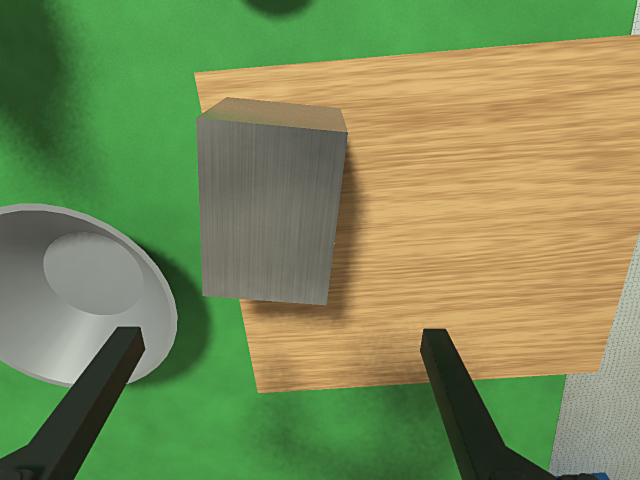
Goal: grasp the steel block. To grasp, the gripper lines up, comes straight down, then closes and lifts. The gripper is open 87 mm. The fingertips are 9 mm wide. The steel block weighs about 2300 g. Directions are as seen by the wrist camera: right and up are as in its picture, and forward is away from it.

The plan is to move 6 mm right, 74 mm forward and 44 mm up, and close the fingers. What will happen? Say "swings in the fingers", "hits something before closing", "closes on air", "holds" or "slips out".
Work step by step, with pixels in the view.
Open fingertips: [220, 212] and [397, 213]
Their height above the table: 38 mm
Way in: a finger hits the steel block at [210, 241].
Answer: hits something before closing

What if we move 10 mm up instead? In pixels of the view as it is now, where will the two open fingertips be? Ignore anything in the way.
[143, 306] and [421, 308]

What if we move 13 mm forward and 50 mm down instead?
[159, 474] and [412, 475]

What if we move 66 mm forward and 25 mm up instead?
[202, 252] and [387, 254]

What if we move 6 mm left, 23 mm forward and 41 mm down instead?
[154, 434] and [390, 435]

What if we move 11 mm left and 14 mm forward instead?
[129, 329] and [381, 330]

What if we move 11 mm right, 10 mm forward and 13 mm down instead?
[187, 371] and [446, 373]

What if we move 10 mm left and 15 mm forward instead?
[133, 328] and [383, 329]

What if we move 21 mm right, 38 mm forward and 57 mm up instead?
[235, 175] and [450, 177]
